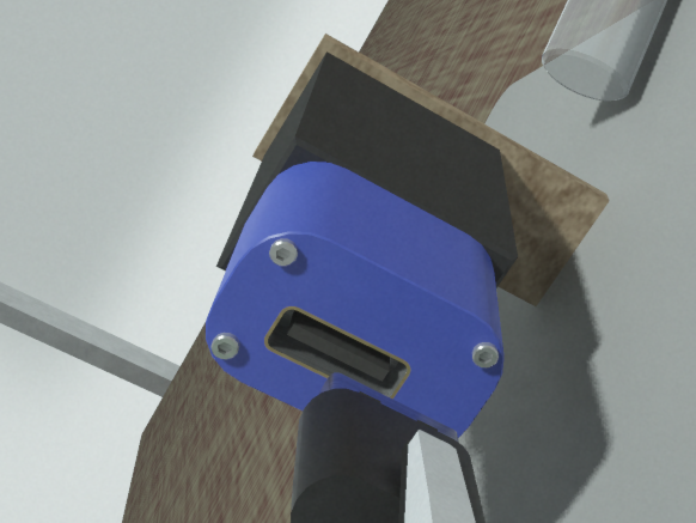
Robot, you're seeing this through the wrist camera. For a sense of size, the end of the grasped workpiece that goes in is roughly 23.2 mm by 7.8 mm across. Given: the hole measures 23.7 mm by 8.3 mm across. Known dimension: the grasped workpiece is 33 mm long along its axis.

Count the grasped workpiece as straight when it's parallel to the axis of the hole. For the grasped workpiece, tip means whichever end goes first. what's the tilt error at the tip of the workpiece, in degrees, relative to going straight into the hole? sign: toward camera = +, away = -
-9°
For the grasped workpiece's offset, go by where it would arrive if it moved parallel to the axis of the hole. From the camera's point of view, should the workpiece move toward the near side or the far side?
Toward the near side.
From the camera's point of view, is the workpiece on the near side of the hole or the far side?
The far side.
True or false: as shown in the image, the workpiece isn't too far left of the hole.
True
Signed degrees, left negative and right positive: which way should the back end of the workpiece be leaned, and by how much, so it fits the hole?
-4°
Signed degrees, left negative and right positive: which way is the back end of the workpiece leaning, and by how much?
+4°
